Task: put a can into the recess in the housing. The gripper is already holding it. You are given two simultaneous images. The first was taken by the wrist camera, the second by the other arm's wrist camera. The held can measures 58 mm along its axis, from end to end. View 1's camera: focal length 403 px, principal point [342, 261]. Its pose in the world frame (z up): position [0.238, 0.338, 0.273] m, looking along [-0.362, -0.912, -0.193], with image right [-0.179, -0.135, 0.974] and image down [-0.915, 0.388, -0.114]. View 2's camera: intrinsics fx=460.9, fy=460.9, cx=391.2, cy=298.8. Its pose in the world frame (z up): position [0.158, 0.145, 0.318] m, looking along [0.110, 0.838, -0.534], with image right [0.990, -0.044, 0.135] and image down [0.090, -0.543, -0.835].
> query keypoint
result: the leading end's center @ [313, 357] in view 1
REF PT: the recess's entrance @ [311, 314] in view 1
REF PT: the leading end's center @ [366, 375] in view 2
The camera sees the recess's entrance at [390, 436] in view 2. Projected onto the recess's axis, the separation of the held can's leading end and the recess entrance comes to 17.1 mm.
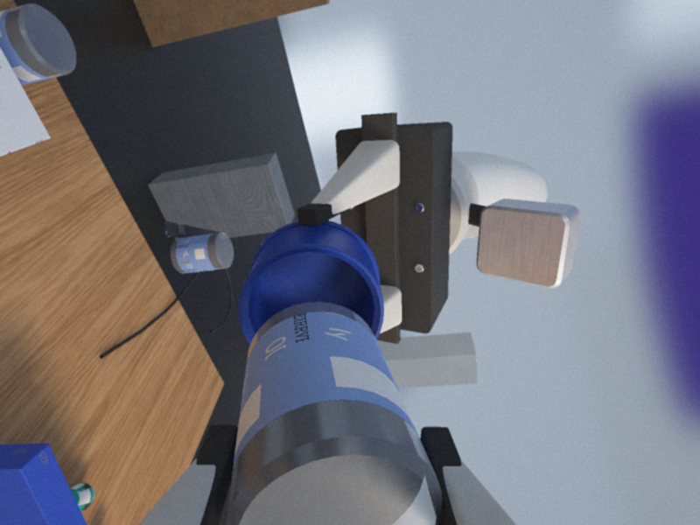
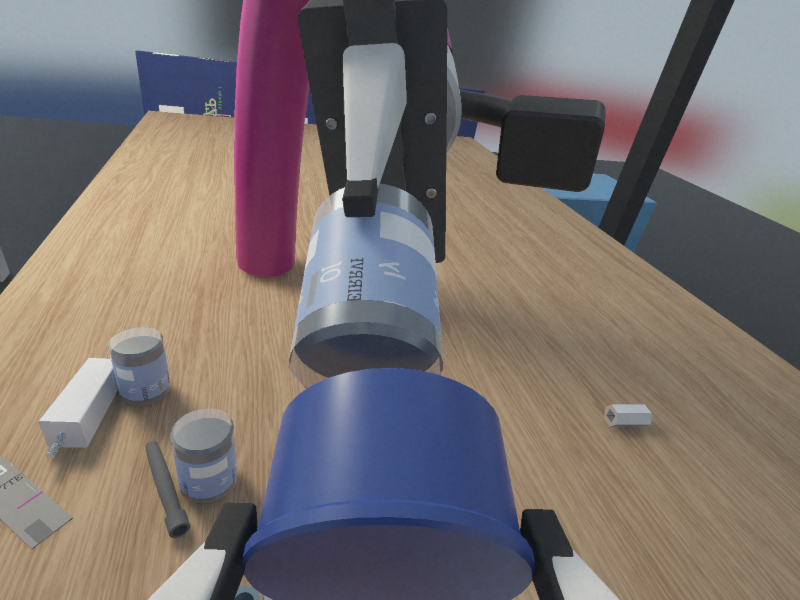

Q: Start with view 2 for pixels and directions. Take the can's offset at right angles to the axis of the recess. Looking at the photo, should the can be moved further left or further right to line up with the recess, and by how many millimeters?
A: Further right, 7 mm
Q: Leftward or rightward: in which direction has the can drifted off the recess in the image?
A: Leftward
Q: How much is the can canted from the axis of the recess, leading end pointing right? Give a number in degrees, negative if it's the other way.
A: 0.7
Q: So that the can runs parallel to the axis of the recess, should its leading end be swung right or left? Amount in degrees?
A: Left, 0.7°
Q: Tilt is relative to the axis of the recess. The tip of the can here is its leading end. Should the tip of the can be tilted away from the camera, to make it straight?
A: No
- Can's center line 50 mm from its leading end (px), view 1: [334, 496]
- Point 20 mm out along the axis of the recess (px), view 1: [308, 344]
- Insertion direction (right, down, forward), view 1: [-0.02, -0.33, 0.94]
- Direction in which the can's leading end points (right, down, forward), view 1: [-0.15, -0.33, 0.93]
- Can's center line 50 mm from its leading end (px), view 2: [372, 244]
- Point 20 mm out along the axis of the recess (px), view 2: [391, 369]
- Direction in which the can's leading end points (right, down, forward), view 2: [-0.01, 0.76, -0.65]
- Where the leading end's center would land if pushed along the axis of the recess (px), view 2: [362, 433]
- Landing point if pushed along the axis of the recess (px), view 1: [315, 330]
